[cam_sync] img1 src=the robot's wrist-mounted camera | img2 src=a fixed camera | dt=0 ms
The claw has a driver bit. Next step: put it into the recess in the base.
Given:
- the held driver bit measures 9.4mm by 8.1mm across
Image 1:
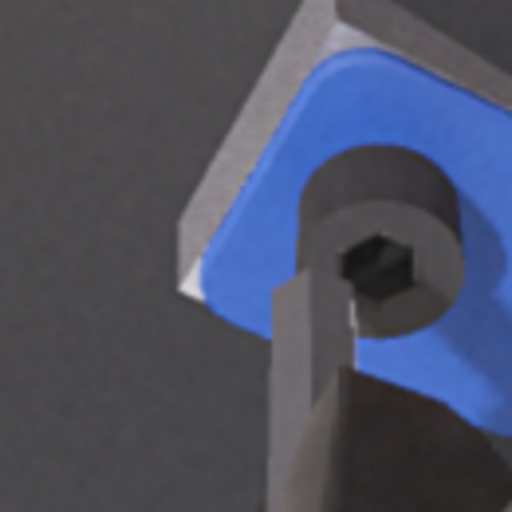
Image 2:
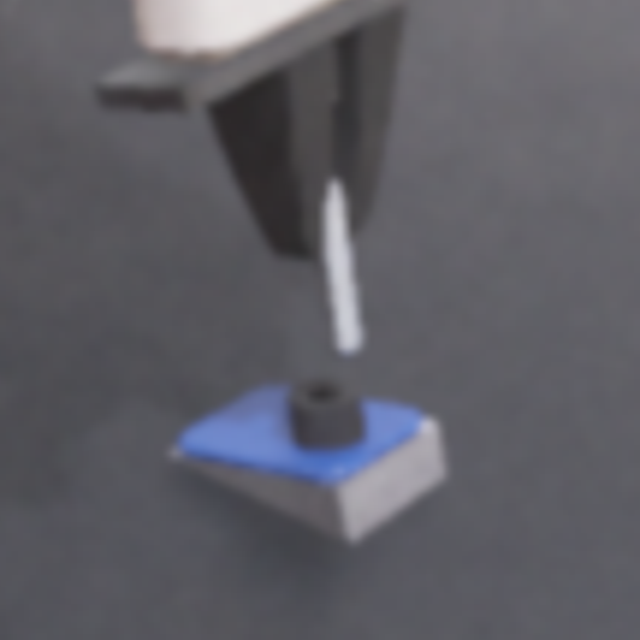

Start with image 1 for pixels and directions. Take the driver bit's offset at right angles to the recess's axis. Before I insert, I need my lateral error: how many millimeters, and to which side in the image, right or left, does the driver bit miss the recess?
7.1 mm, left
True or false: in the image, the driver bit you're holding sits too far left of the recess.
True
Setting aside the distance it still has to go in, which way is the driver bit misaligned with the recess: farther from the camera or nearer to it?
Nearer
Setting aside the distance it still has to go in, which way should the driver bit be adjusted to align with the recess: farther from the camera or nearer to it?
Farther
